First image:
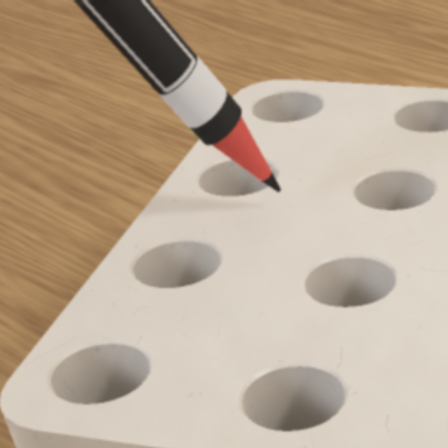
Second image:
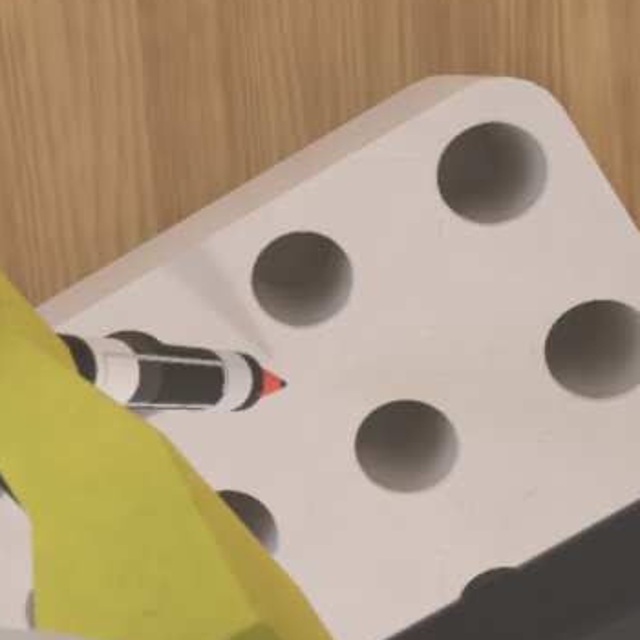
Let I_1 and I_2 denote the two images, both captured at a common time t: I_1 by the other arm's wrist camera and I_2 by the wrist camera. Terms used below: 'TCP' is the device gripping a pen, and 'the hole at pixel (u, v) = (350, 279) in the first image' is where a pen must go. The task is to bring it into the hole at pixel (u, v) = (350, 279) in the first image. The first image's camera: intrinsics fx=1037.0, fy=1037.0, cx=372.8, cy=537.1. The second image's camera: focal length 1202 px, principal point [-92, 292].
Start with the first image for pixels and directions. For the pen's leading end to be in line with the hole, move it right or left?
right
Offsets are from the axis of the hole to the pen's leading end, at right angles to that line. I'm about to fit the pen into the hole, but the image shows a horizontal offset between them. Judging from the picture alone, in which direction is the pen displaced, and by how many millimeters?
Left, 13 mm.
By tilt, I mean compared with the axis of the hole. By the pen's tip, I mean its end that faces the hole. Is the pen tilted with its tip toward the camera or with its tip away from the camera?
It's tilted 7° with its tip away from the camera.
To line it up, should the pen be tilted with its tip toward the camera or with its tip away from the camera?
Tilt it 7° with its tip toward the camera.
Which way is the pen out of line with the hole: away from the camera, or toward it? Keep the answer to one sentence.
It is out of line away from the camera.
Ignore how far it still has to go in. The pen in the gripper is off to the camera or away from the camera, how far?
Away from the camera, 31 mm.
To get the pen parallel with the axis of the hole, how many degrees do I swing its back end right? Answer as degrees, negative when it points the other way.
31
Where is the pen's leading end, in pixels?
[279, 190]
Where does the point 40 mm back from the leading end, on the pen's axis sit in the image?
[150, 43]
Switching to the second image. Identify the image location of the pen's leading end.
[284, 384]
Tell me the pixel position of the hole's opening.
[229, 535]
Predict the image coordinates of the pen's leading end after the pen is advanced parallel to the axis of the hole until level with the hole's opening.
[283, 378]
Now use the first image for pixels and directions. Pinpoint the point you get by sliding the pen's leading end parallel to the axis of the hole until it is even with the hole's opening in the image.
[281, 208]
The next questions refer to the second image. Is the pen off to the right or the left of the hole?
It's off to the right.
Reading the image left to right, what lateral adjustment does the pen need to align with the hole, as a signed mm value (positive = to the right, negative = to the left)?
-13 mm
